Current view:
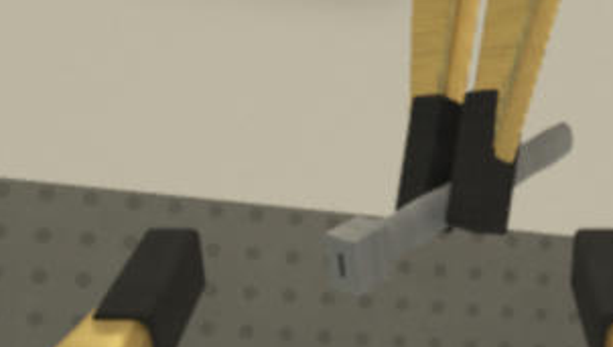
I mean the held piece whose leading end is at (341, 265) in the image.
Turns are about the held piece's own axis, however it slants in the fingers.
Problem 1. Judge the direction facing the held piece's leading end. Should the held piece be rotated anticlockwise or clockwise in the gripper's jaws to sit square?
anticlockwise
